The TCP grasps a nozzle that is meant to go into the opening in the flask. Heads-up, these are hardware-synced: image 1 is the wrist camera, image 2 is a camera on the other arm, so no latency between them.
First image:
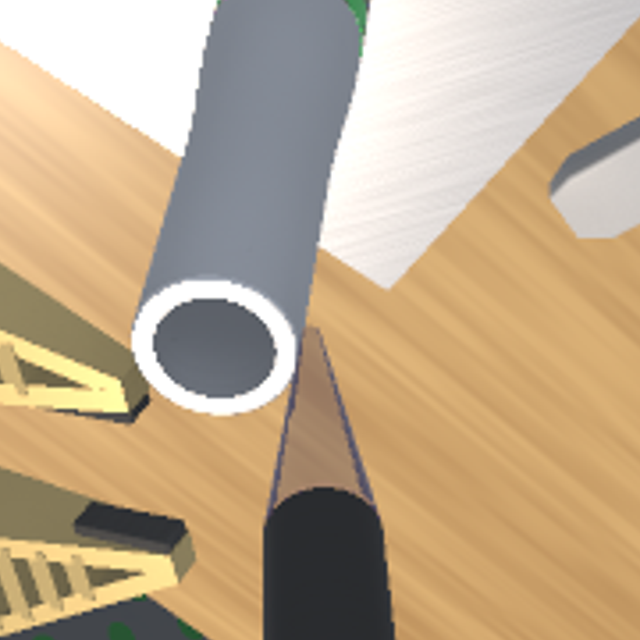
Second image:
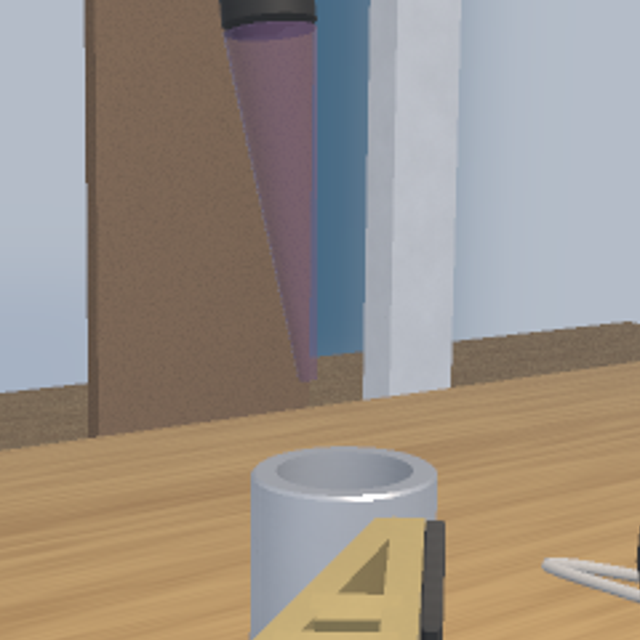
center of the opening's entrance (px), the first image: (214, 349)
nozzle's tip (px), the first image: (310, 334)
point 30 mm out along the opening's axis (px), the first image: (177, 506)
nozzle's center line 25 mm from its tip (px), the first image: (317, 439)
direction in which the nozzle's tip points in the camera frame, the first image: [0.00, -0.49, 0.87]
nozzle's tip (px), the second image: (308, 380)
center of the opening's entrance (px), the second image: (345, 469)
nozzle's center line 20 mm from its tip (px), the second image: (290, 219)
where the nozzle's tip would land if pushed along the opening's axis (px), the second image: (307, 437)
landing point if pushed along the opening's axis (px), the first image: (316, 299)

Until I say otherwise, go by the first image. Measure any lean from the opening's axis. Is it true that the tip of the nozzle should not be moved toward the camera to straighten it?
No

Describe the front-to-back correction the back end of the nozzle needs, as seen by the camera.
Leaning away from the camera

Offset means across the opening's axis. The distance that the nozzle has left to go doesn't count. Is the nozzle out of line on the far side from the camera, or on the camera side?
On the camera side, 10 mm.

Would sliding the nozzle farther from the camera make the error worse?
No

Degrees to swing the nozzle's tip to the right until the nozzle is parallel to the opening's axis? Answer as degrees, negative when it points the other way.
5
